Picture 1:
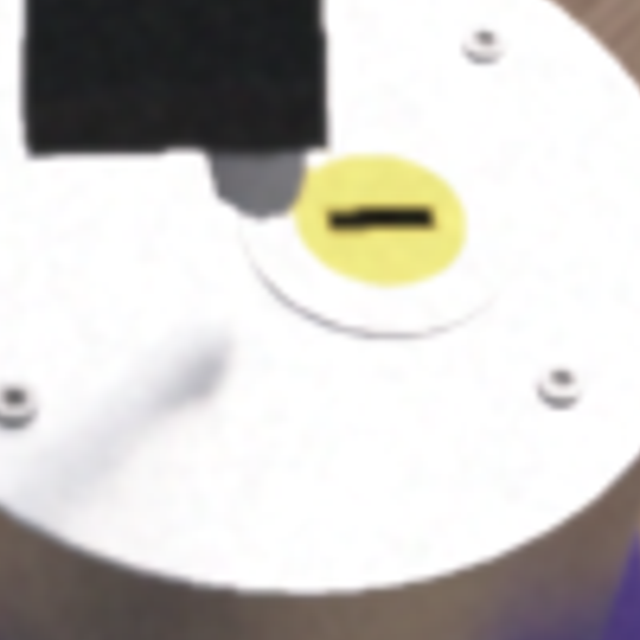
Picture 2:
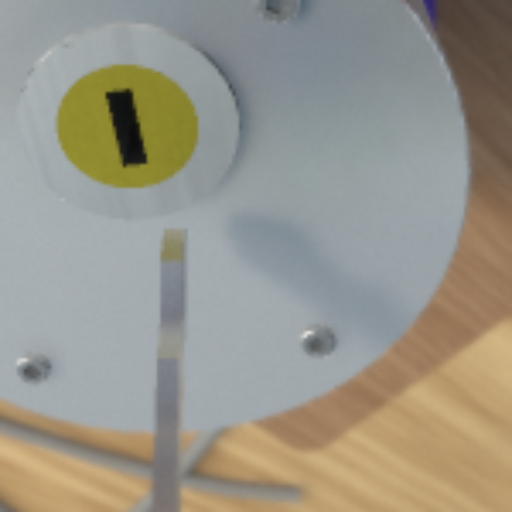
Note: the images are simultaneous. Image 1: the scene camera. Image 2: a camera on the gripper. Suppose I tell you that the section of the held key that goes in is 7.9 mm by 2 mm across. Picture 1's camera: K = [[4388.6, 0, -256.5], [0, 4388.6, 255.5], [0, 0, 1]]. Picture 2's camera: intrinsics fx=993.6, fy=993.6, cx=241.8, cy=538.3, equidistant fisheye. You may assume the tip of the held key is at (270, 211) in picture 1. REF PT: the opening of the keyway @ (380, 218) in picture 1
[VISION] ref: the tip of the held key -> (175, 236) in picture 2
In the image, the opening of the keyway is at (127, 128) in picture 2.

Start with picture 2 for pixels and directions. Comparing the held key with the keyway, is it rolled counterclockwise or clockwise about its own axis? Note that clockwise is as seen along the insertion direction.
clockwise
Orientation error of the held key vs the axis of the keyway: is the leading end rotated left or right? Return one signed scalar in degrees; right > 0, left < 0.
-4
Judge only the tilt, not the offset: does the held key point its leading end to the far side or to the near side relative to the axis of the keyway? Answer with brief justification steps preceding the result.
If it were straight, the held key would be seen about 34° from end-on
It's seen about 48° from end-on
Its tail end leans 48 - 34 = 14° to the far side, so its leading end points to the near side
=> near side
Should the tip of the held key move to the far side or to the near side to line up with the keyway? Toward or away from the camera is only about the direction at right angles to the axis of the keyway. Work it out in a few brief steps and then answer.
Picture 2: leading end at (175, 236), keyway at (127, 128)
Picture 1: leading end at (270, 211), keyway at (380, 218)
Let g be the gap along the axis, d the offset away from picture 2's camera, and s the offset to the right in picture 2
s ≈ 6.6 mm
In picture 2 it looks 9.3 mm out along the axis: 0.48 g + 0.88 d - 0.06 s = 9.3
In picture 1 it looks -1.2 mm out along the axis: 0.65 g + 0.02 d - 0.76 s = -1.2
Solving: g = 5.6 mm, d = 7.9 mm
=> near side
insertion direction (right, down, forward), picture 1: [-0.03, 0.63, 0.78]
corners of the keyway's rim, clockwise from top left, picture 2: (105, 92), (131, 88), (148, 163), (122, 166)
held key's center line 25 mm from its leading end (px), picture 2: (167, 458)
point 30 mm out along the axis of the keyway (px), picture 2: (82, 317)
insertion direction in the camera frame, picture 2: [0.02, -0.78, 0.63]
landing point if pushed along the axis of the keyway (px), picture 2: (179, 206)
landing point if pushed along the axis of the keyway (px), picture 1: (261, 258)
